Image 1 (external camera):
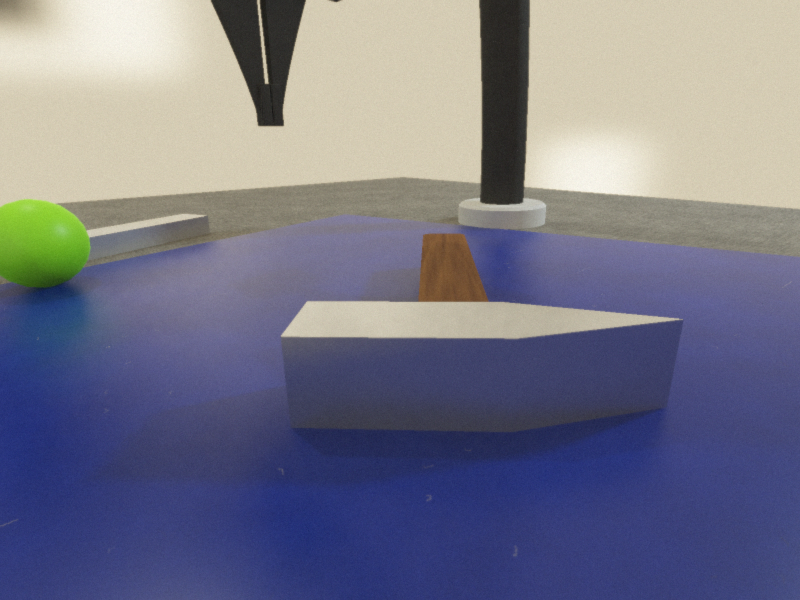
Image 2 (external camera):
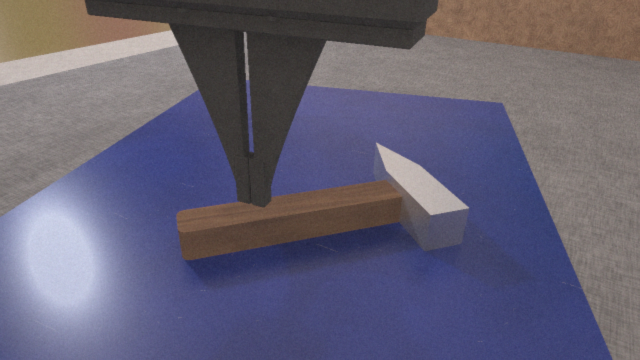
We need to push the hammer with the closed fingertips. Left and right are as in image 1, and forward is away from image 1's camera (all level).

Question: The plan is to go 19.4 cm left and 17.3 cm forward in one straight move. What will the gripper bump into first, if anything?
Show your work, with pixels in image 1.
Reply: Path of the gripper's tip: (271, 126) to (111, 135)
Height above the table: 9.3 cm to 9.3 cm
Nothing is in the way.
Answer: Nothing
